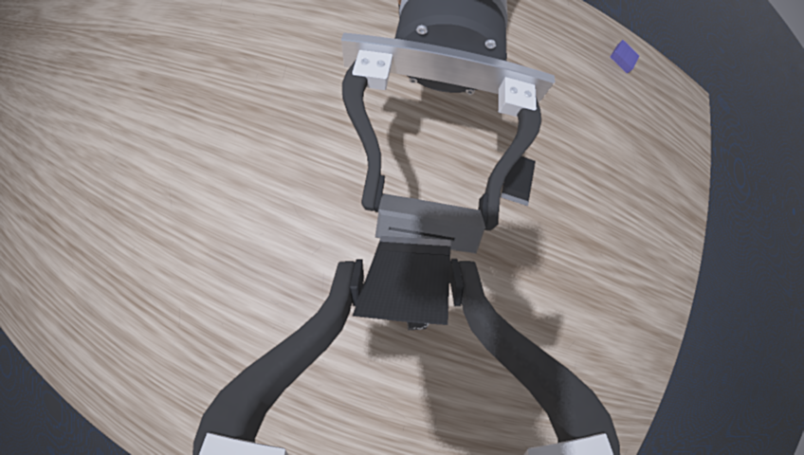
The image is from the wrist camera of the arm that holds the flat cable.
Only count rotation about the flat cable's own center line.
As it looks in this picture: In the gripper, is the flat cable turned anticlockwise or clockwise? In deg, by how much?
0 degrees
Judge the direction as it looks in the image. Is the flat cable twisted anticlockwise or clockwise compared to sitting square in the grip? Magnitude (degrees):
0 degrees
